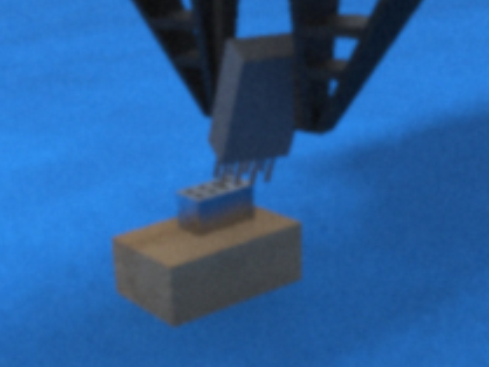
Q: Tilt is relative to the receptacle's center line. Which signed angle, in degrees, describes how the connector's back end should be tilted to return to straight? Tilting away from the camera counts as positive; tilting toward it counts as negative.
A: +22°

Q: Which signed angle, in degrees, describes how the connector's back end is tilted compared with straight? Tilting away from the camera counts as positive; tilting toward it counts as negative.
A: -22°

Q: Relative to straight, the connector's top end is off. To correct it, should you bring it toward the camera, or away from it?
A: away

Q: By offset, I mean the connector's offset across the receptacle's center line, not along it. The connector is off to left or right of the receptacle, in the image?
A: Right

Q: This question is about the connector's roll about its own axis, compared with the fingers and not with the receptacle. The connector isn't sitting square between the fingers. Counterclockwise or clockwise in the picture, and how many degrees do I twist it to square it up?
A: Counterclockwise, 30°

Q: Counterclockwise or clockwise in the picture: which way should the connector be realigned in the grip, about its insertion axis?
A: counterclockwise

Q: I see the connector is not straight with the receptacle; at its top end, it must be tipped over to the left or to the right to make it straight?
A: It must be tipped to the left.

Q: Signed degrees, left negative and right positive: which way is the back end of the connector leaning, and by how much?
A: +11°

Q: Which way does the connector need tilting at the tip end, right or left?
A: Right

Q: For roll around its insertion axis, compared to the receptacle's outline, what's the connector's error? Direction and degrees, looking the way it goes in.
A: Clockwise 17°

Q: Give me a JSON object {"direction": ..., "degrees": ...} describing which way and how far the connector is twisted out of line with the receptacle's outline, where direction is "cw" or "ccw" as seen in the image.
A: {"direction": "cw", "degrees": 17}

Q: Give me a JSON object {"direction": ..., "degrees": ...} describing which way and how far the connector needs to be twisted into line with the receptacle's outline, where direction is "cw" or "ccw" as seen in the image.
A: {"direction": "ccw", "degrees": 17}
